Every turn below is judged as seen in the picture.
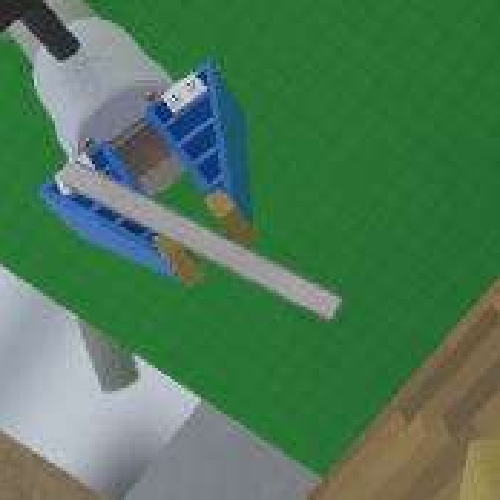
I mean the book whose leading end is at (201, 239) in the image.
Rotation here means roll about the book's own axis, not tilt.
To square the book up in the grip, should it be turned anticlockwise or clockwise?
clockwise
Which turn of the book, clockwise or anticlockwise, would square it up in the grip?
clockwise
